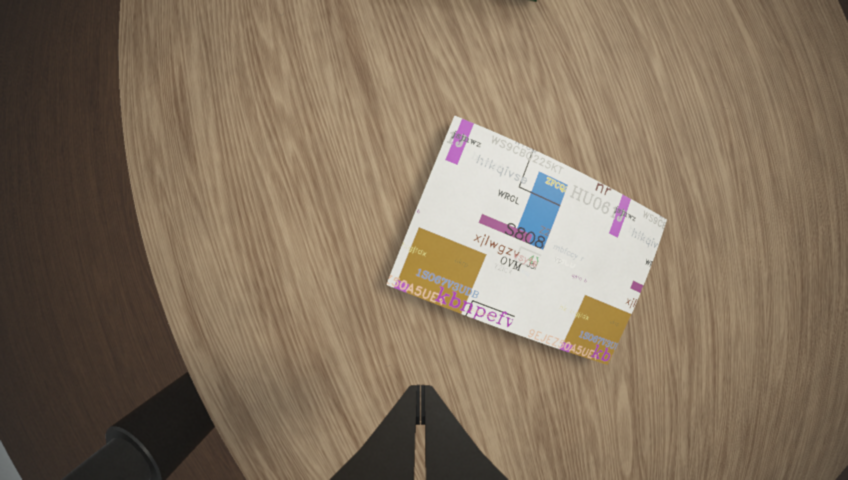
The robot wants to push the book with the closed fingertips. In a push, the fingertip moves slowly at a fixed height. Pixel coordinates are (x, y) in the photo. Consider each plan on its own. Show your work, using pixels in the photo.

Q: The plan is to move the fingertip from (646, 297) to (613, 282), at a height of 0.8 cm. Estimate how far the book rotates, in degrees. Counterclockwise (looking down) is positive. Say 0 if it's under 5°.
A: Center of mass: (538, 248)
The line of the push goes through the center of mass.
That leaves almost no lever to turn it.
Answer: 0

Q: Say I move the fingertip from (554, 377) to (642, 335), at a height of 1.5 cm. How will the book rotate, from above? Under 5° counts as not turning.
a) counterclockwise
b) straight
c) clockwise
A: Center of mass: (538, 248)
Looking along the push, its line passes 10.1 cm right of the center of mass.
Pushing on the right turns it counterclockwise.
Answer: a

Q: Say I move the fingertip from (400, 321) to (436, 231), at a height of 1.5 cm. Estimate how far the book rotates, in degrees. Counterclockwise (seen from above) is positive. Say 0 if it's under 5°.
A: Center of mass: (538, 248)
Looking along the push, its line passes 7.5 cm left of the center of mass.
Pushing on the left turns it clockwise.
Answer: -20
